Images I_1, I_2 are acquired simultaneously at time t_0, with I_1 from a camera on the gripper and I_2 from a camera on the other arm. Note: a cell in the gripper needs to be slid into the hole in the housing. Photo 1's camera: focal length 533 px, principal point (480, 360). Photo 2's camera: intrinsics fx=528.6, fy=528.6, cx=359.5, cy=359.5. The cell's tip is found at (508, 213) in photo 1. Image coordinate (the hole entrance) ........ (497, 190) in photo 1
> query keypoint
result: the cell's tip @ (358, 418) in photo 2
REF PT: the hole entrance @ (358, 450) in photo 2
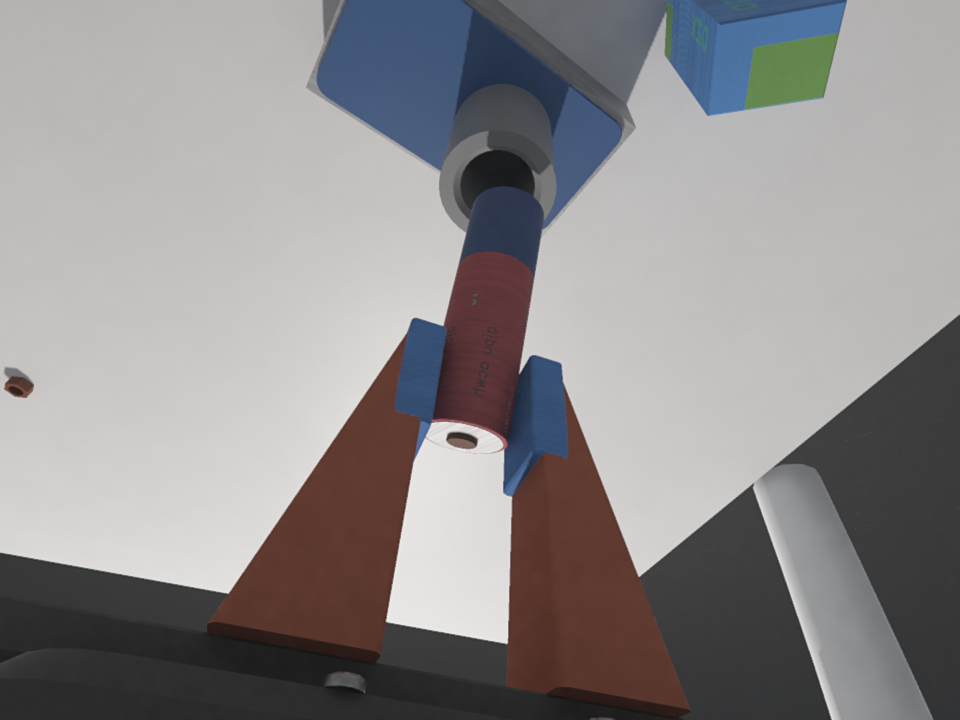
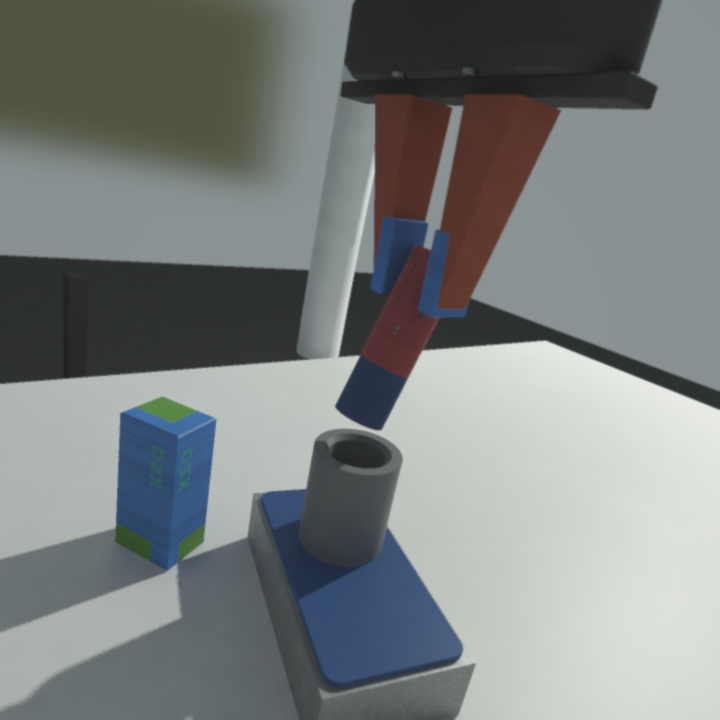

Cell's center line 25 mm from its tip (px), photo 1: (494, 282)
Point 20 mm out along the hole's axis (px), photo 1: (494, 222)
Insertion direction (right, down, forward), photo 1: [0.06, -0.69, 0.73]
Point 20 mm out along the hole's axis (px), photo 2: (368, 404)
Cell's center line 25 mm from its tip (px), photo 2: (386, 362)
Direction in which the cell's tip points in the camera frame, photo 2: [-0.44, 0.89, 0.11]
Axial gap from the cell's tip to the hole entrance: 12.4 mm
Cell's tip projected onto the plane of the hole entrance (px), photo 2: (352, 445)
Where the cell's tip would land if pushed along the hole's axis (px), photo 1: (509, 193)
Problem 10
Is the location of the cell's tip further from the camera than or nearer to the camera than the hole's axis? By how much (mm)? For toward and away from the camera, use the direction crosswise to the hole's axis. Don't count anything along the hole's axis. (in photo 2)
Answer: 2.8 mm further
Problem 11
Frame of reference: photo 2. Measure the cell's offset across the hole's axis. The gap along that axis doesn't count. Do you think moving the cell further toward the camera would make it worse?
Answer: No
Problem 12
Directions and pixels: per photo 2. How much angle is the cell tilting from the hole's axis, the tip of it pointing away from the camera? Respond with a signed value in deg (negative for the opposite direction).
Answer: -13
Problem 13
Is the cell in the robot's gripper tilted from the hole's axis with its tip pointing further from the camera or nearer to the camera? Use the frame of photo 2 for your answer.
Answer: Nearer
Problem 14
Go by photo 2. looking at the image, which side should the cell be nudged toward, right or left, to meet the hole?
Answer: right
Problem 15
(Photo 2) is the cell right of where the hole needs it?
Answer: no
